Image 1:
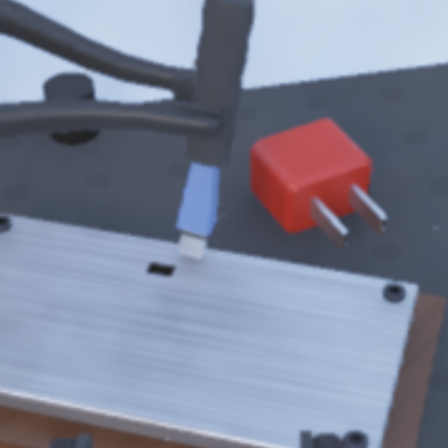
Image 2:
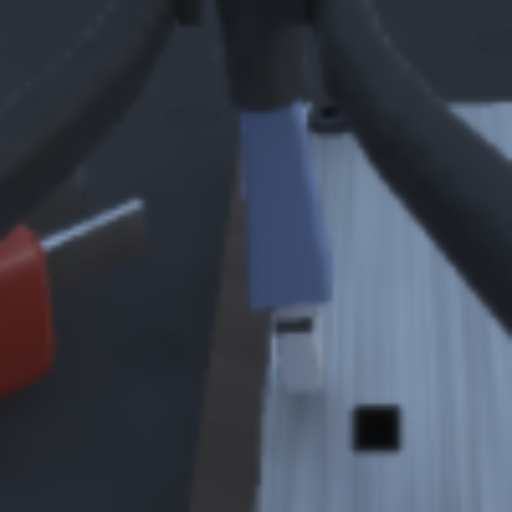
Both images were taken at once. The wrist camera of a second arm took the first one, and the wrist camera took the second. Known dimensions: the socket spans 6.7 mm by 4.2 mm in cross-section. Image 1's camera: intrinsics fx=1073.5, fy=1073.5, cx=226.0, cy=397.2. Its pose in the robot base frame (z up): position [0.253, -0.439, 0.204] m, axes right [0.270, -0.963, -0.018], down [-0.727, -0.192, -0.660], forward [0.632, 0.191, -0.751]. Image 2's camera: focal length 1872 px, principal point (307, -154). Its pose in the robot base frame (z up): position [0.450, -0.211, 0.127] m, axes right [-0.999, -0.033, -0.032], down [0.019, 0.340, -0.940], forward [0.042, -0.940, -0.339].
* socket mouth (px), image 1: (160, 269)
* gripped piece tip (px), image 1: (192, 252)
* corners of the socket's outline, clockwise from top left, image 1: (151, 262), (175, 266), (170, 276), (146, 272)
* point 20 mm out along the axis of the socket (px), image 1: (155, 209)
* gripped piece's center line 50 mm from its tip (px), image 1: (217, 84)
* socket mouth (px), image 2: (376, 428)
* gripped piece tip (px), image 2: (303, 376)
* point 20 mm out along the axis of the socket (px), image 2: (372, 247)
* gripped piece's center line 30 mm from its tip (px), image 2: (269, 90)
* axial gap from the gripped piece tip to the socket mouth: 1.3 mm
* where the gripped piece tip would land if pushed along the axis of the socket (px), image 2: (303, 387)
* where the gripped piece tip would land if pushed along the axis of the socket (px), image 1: (192, 255)

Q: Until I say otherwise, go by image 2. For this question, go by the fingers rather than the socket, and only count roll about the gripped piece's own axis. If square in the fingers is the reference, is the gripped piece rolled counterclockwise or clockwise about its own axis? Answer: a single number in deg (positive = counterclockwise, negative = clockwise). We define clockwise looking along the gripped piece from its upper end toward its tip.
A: 0

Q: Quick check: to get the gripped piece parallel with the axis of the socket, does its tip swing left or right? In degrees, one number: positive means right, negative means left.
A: -4

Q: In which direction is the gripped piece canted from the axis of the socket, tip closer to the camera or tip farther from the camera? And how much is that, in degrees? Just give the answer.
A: closer, 8°

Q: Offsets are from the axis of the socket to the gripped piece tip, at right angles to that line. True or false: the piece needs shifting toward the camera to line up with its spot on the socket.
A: True

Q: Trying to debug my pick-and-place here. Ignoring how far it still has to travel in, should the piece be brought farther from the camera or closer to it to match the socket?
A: Closer

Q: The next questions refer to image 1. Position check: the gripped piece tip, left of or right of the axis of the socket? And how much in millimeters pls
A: right, 8.6 mm
